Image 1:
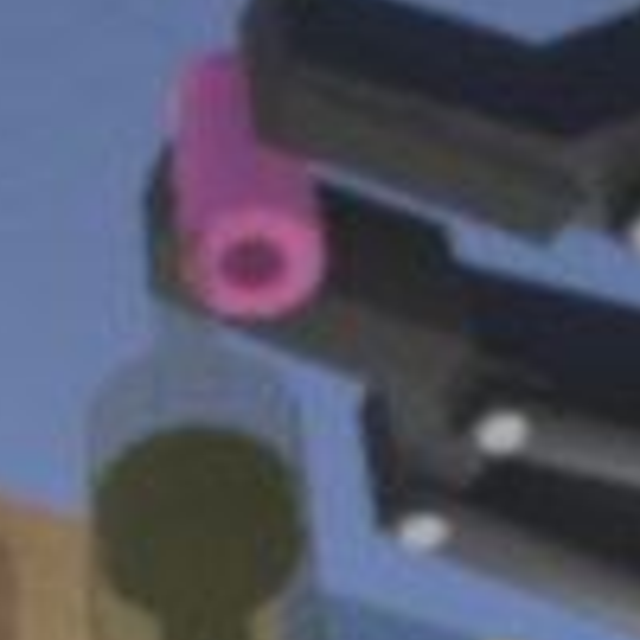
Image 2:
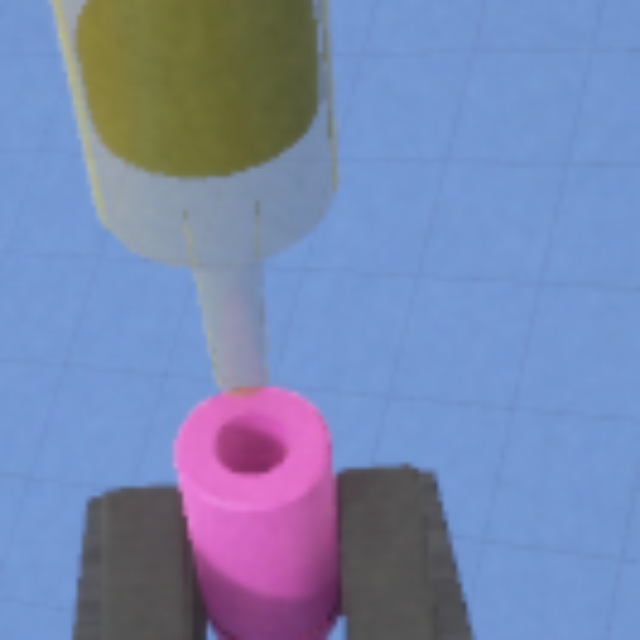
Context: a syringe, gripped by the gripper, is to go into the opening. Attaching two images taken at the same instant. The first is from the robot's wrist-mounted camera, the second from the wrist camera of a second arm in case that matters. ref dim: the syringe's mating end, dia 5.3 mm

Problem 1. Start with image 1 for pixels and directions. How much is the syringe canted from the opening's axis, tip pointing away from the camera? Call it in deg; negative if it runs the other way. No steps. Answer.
0
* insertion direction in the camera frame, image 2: [0.05, 0.65, 0.76]
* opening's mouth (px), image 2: [252, 443]
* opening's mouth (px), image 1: [252, 264]

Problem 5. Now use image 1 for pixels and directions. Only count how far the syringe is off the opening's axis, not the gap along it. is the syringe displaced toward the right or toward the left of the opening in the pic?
toward the left

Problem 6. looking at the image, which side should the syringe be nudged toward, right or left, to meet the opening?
right
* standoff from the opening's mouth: 0.2 mm

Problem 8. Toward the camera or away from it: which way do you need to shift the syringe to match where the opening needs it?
Away

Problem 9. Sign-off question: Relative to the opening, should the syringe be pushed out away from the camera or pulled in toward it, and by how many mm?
Out away from the camera, 2.8 mm
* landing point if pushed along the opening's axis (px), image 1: [181, 244]
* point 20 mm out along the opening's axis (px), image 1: [268, 429]
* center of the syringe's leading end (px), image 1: [181, 245]
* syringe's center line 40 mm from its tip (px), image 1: [204, 601]
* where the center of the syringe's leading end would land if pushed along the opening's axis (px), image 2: [242, 378]
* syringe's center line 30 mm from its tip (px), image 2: [203, 90]
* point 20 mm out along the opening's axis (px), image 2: [228, 268]
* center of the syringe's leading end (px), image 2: [242, 377]

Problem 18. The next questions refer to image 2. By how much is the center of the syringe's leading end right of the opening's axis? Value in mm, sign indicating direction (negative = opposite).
-0.1

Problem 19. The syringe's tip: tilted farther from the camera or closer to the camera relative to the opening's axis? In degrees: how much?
0°

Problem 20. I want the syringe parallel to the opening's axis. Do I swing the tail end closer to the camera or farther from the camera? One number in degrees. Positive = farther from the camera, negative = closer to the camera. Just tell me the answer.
0
